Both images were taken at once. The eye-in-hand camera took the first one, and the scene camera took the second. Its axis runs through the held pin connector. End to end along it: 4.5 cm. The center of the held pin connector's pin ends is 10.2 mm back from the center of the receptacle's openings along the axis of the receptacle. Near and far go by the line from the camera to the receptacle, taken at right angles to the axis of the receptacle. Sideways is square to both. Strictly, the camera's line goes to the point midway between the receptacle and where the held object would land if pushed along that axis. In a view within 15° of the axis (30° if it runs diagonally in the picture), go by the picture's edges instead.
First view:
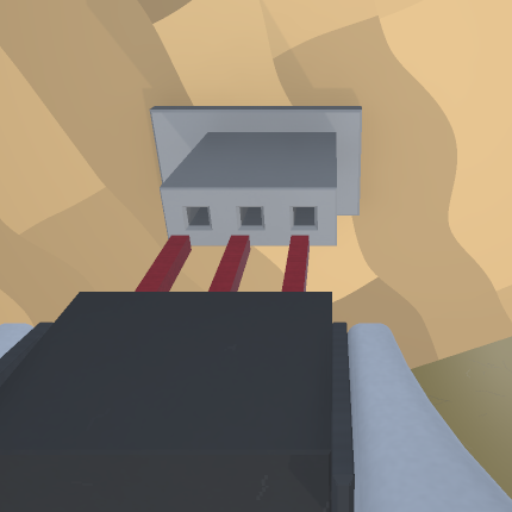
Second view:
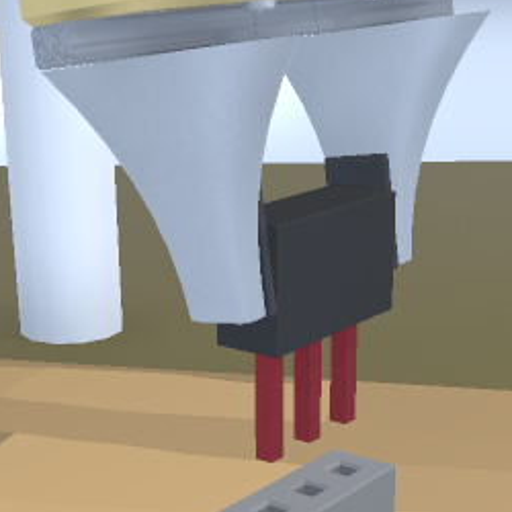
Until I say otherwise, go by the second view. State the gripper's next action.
It's lined up and straight, so push it straight in.
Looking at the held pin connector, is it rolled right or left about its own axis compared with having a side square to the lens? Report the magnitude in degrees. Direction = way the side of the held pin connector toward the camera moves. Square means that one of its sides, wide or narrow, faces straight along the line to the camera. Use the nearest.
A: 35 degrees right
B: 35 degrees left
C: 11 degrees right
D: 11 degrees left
B
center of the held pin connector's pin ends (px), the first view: (240,242)
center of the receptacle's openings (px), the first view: (250,218)
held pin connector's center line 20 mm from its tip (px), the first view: (214,315)
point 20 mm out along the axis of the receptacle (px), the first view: (229,275)
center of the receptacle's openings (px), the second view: (308,487)
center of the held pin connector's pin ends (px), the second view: (307,438)
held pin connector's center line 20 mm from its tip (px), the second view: (308,337)
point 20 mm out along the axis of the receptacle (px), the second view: (309,389)
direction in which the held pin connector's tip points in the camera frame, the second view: [0.02, 0.93, 0.37]
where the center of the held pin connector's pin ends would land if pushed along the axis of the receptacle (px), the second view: (307,487)
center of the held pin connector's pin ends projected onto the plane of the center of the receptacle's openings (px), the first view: (250,216)
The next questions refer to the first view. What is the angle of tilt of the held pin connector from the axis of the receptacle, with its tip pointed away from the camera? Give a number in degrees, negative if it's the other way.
0
